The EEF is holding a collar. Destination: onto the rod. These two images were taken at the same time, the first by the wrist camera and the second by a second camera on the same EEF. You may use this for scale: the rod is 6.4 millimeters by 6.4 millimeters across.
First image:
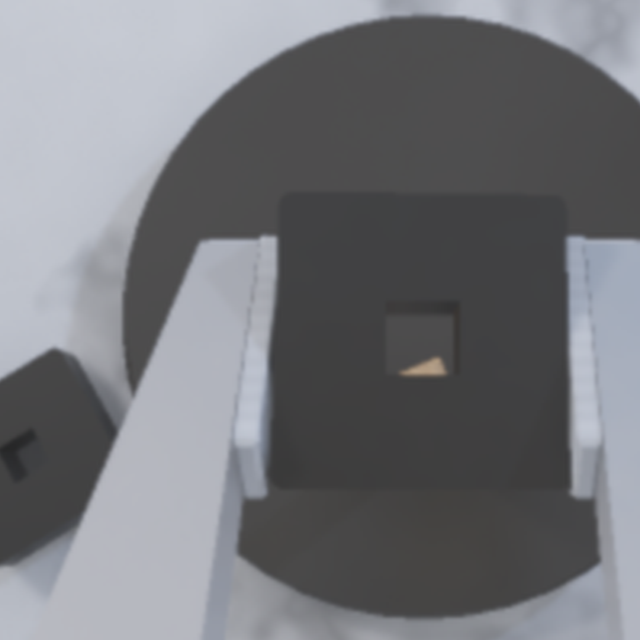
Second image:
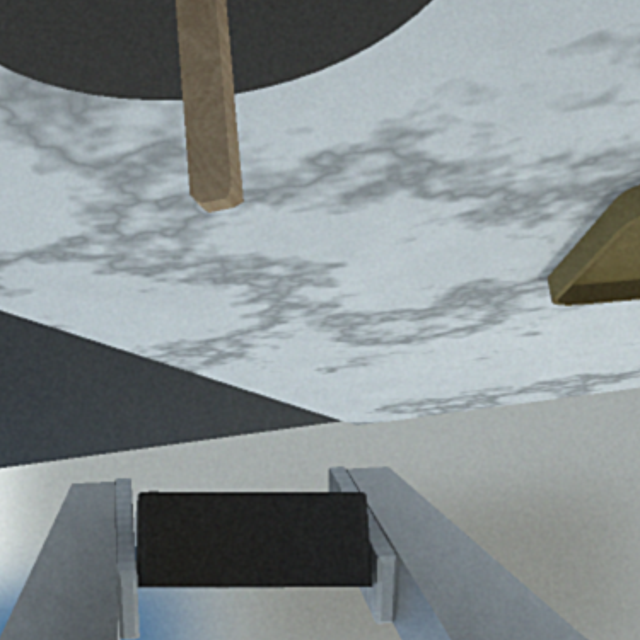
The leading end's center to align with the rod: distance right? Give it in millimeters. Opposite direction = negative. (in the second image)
0.1
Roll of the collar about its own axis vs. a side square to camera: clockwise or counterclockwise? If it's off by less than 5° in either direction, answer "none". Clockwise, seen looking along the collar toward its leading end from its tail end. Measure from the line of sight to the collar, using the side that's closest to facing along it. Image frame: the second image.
Clockwise
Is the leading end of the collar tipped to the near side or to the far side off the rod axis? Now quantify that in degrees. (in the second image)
Far side, 1°
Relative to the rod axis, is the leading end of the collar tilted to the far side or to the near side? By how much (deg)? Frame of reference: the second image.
Far side, 1°
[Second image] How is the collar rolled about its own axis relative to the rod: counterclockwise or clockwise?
Clockwise
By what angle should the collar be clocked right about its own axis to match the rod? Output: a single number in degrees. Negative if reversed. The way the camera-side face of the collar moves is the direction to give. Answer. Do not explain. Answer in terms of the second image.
-23
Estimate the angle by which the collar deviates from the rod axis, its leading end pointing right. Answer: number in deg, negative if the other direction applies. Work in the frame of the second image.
3
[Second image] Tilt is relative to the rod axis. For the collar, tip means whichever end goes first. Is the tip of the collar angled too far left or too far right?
Too far right
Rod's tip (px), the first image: (426, 387)
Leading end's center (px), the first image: (419, 349)
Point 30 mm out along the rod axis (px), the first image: (420, 364)
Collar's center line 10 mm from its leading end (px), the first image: (422, 338)
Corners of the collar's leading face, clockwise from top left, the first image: (286, 214), (552, 217), (557, 490), (277, 490)
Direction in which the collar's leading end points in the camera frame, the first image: [-0.06, 0.26, 0.96]
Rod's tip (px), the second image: (217, 205)
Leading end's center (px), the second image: (240, 501)
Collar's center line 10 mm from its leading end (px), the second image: (242, 579)
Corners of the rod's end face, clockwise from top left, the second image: (200, 203), (226, 198), (234, 207), (208, 212)
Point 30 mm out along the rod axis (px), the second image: (233, 406)
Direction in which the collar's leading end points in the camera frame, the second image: [0.00, -0.96, 0.29]
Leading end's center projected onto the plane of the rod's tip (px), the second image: (216, 206)
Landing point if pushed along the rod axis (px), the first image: (427, 386)
